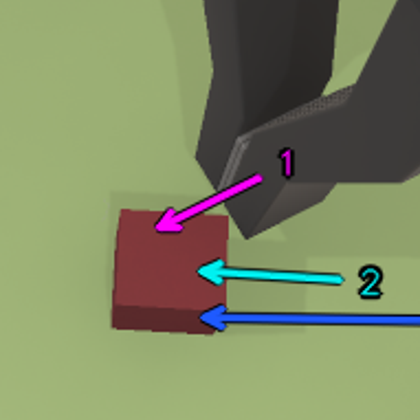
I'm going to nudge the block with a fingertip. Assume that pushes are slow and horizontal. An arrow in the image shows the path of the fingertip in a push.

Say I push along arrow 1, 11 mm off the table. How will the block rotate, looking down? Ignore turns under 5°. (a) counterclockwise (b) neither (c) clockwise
a

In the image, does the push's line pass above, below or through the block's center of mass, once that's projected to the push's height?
Above it

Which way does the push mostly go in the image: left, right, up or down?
left

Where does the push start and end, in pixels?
From (258, 178) to (159, 227)
